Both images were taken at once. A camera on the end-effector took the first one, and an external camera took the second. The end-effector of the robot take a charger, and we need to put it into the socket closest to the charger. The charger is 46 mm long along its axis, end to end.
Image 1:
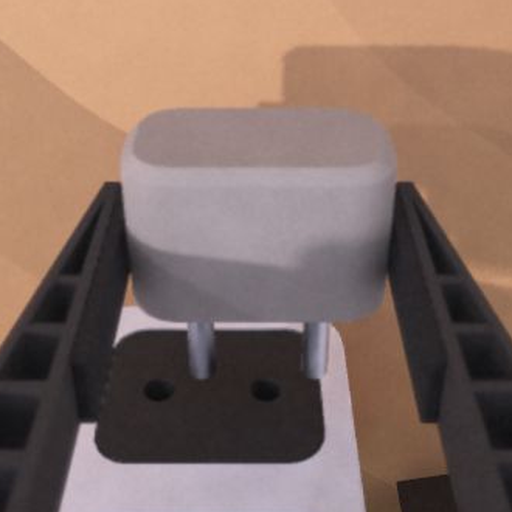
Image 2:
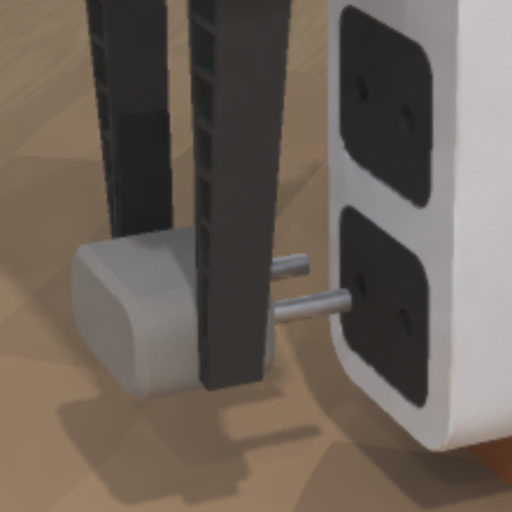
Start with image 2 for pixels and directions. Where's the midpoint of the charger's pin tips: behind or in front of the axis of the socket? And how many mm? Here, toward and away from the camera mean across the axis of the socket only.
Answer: Behind, 6.0 mm
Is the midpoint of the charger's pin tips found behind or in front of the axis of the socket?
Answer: Behind
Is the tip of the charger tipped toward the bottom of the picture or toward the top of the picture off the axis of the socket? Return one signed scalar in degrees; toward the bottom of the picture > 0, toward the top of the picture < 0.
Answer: 0
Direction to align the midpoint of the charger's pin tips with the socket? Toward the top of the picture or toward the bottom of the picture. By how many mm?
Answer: Down, 6.4 mm
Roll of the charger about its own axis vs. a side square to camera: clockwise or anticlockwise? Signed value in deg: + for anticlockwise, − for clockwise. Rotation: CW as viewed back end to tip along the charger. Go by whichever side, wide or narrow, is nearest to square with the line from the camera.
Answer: -26
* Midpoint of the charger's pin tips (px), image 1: [258, 371]
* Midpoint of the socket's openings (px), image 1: [212, 389]
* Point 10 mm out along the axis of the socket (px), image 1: [211, 347]
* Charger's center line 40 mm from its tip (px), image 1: [258, 171]
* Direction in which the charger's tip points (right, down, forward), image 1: [0.00, 0.88, 0.47]
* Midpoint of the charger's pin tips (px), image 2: [328, 281]
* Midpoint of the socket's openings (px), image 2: [382, 304]
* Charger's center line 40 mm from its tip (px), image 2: [132, 317]
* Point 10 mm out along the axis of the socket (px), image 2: [334, 314]
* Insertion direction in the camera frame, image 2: [0.92, -0.16, 0.35]
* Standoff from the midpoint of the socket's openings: 7.5 mm
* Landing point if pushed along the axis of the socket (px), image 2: [363, 274]
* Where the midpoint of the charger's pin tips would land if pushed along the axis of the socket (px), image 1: [258, 402]
